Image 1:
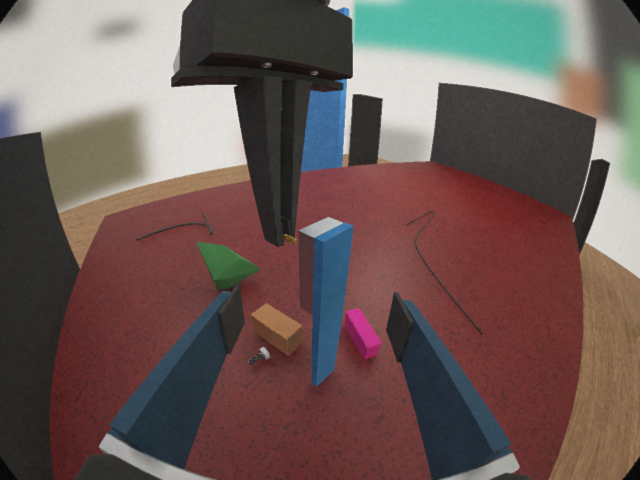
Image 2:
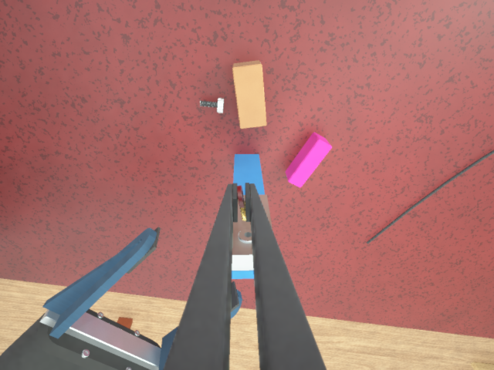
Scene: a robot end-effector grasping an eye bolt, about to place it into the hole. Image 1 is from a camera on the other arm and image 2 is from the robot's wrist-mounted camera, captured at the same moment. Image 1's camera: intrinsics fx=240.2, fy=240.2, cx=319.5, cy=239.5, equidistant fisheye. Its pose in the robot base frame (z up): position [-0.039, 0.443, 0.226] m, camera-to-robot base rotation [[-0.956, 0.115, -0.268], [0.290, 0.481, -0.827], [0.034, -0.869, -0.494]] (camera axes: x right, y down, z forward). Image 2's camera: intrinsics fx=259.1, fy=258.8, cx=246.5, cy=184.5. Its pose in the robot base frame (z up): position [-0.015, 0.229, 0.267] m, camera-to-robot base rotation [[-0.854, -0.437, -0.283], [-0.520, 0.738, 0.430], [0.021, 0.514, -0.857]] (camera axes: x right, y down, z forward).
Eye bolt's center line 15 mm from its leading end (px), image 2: [241, 198]
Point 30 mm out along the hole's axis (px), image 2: [247, 192]
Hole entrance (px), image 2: [248, 234]
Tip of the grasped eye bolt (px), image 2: [245, 218]
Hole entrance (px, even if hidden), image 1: [309, 245]
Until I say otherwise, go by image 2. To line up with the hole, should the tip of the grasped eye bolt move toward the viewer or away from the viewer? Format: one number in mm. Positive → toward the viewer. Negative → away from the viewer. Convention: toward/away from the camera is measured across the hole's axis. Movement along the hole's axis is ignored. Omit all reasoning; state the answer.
1.5
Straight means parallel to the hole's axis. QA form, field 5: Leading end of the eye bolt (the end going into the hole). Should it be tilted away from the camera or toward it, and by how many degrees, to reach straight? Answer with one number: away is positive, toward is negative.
-4°
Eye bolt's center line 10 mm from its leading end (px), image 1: [284, 236]
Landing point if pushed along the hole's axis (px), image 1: [308, 248]
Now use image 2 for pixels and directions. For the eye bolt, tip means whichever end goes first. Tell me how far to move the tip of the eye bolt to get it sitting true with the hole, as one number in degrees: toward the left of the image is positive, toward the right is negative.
9°
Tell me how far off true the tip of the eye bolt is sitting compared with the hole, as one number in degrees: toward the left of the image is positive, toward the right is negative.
-9°
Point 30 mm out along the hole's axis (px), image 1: [279, 229]
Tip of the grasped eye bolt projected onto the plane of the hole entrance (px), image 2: [245, 233]
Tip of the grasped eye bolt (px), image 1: [296, 241]
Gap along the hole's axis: 11.0 mm
